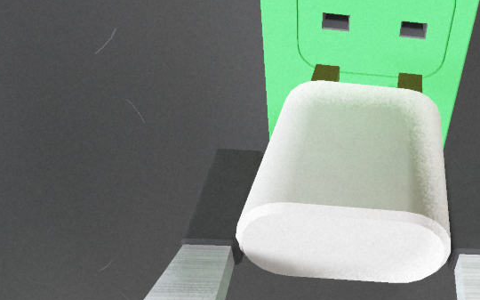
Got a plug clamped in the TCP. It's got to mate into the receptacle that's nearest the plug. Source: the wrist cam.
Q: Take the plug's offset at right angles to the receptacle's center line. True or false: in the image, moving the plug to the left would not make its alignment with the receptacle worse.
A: False
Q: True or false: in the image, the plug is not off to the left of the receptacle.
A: False
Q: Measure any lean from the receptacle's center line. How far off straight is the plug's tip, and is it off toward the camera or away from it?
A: 6°, away from the camera
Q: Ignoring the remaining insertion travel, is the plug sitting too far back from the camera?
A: Yes.
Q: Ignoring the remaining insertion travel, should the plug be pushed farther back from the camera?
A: No.
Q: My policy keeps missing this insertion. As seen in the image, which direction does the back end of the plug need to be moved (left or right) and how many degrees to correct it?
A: Right, 2 degrees
